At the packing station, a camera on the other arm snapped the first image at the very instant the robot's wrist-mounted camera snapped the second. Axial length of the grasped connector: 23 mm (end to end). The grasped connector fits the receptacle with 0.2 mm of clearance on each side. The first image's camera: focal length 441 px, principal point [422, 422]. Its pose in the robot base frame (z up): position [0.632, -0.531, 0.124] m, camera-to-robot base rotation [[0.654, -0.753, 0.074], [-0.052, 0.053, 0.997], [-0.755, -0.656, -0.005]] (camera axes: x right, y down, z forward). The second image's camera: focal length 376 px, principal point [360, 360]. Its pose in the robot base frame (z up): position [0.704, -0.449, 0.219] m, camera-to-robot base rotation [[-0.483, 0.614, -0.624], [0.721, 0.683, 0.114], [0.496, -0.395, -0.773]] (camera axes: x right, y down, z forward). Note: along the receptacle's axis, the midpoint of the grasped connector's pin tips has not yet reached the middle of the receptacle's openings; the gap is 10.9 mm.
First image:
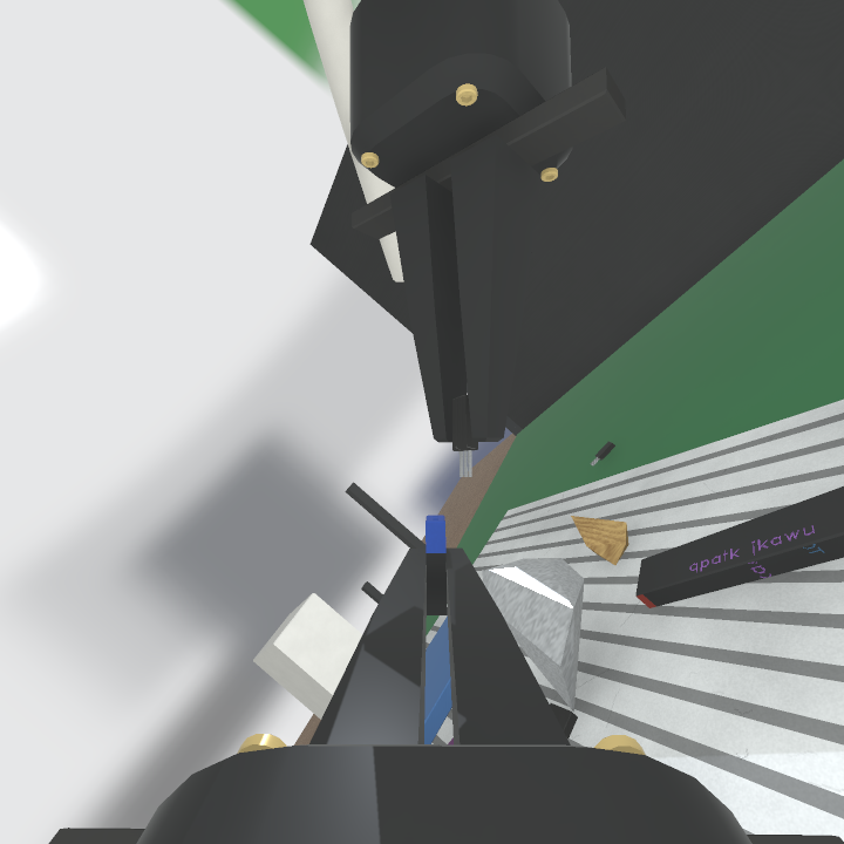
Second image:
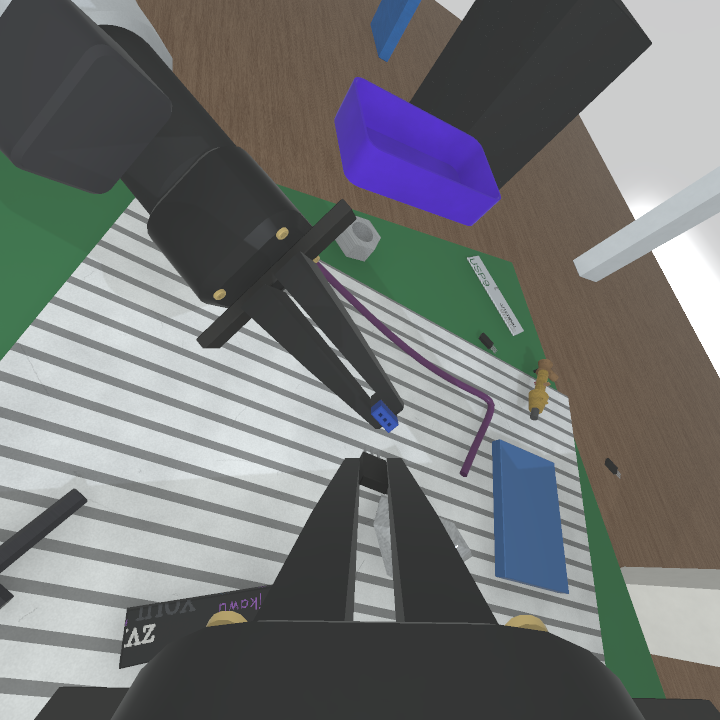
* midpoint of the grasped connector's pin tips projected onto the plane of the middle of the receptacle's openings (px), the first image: [466, 516]
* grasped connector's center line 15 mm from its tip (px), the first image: [464, 423]
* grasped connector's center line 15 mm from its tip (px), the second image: [373, 471]
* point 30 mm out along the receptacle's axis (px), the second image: [388, 454]
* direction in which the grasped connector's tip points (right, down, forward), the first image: [0.01, 0.99, -0.11]
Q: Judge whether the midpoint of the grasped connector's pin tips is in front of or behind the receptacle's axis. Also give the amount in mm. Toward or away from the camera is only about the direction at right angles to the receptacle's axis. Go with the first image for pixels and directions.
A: behind, 2 mm
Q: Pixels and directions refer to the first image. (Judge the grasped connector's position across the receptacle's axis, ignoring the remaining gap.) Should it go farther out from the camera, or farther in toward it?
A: Farther in toward the camera, 2 mm.
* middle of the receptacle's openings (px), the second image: [384, 419]
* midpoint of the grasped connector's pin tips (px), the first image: [465, 476]
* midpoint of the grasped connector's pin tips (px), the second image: [371, 449]
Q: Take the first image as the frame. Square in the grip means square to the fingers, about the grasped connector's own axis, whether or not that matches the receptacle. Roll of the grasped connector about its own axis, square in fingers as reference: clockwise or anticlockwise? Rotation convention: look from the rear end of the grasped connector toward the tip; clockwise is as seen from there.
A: clockwise
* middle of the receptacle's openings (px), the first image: [435, 518]
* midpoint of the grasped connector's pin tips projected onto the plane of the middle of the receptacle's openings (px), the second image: [371, 437]
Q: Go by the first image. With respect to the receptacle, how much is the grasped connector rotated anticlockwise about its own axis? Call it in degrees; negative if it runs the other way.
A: +24
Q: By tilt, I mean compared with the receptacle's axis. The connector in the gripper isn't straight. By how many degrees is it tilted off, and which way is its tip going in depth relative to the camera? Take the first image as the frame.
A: 3°, tip toward the camera
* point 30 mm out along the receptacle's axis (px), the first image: [433, 408]
